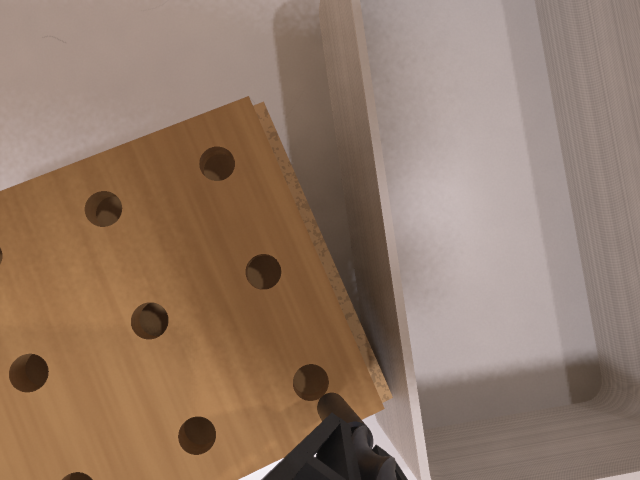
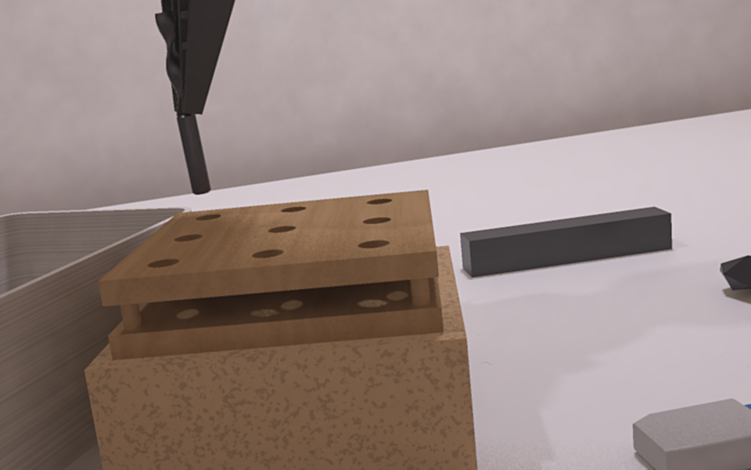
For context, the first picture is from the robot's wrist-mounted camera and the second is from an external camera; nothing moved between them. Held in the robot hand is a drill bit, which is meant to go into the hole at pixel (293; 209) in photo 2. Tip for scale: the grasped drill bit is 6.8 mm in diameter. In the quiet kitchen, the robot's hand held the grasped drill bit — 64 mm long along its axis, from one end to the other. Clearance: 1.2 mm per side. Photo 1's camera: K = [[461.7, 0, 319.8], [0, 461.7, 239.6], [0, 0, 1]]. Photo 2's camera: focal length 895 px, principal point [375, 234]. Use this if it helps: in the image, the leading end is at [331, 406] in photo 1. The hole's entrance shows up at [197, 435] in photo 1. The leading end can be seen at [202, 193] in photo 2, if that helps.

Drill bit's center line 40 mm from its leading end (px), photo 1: [370, 464]
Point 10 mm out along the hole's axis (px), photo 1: [189, 450]
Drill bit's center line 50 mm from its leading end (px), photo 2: [172, 52]
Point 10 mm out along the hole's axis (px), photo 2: [290, 181]
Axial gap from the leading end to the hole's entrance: 8 mm
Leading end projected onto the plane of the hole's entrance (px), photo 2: [205, 214]
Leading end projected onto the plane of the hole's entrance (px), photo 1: [327, 398]

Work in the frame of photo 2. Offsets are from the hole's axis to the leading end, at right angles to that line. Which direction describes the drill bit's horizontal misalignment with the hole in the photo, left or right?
Left

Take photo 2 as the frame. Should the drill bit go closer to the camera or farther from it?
Closer

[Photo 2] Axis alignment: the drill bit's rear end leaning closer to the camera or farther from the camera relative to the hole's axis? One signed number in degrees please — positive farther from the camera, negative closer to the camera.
-1

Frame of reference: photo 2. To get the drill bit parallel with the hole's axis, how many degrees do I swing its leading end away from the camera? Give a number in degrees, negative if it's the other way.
-1

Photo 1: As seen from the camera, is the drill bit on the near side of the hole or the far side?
near
